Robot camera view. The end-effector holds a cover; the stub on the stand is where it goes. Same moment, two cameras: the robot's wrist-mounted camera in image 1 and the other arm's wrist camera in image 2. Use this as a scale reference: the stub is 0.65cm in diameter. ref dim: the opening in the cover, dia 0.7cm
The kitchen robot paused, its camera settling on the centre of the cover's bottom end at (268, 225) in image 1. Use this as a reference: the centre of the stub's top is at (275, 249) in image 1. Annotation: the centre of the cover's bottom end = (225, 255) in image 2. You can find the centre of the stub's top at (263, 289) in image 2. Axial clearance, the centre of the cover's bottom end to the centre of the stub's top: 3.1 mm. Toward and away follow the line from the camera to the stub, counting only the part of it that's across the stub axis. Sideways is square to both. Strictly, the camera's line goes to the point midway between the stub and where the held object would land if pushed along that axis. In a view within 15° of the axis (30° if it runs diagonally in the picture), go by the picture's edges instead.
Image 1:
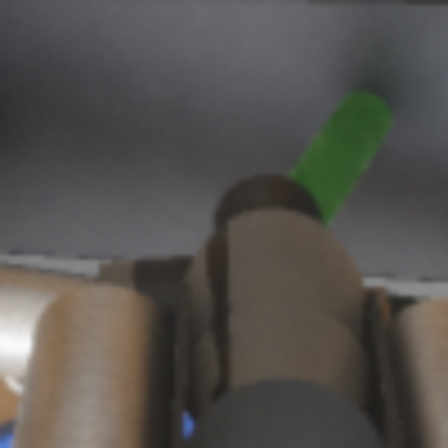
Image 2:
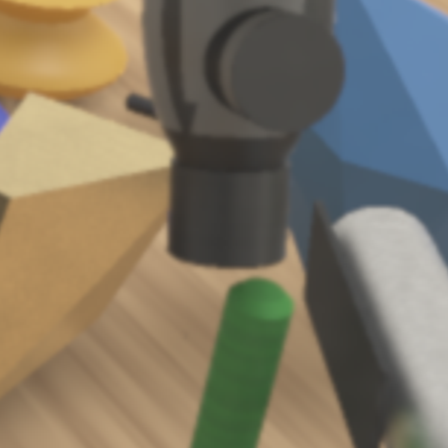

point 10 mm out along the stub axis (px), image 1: (245, 294)
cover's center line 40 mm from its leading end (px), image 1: (278, 406)
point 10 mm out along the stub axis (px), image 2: (286, 196)
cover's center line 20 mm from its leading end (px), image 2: (236, 38)
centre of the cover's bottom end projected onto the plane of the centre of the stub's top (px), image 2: (219, 284)
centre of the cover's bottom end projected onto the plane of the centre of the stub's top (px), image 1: (277, 212)
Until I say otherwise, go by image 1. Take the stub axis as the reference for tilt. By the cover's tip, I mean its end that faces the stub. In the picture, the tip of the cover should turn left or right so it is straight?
right
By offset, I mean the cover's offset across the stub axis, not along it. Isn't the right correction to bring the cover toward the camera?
No
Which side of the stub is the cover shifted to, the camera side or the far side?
The camera side, 3.7 mm.
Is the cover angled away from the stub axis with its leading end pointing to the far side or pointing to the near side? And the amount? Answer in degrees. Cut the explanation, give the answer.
far side, 14°
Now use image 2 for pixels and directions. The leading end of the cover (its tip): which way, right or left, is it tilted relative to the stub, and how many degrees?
Right, 10°
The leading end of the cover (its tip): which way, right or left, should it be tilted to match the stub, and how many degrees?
Left, 10°
